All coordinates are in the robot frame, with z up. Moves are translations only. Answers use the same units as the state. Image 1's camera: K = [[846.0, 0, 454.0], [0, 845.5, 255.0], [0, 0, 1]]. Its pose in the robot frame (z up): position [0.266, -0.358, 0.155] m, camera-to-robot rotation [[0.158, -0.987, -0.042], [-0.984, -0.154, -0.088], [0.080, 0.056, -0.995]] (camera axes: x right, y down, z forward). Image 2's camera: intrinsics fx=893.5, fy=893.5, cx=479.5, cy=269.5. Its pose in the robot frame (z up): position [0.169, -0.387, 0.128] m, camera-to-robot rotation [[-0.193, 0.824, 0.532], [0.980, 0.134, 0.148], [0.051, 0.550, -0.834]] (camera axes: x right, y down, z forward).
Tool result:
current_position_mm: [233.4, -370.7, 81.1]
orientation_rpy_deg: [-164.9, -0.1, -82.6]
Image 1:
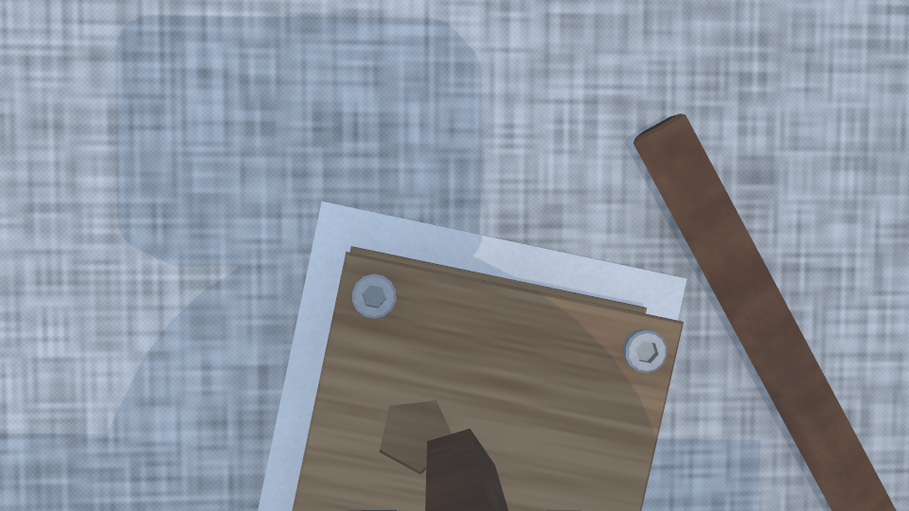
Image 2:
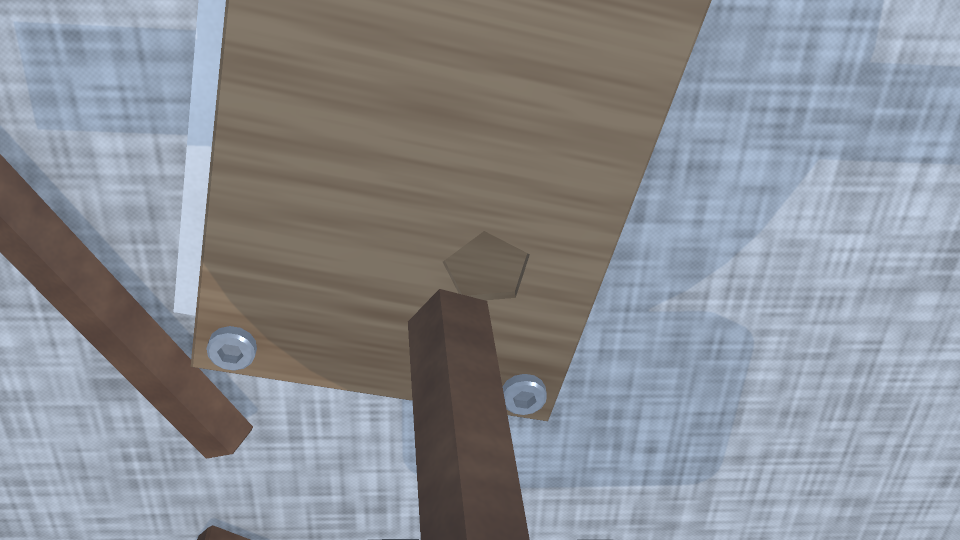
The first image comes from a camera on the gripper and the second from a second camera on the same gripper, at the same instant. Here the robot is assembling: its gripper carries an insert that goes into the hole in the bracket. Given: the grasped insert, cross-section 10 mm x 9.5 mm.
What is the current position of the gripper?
[233.4, -370.7, 81.1]
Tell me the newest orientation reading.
[-164.9, -0.1, -82.6]
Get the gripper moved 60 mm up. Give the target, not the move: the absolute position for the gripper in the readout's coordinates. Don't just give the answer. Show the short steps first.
Now at [233.4, -370.7, 81.1]
Move by [0.0, 0.0, 60.0]
x: 233.4 + 0.0 = 233.4
y: -370.7 + 0.0 = -370.7
z: 81.1 + 60.0 = 141.1
So: [233.4, -370.7, 141.1]
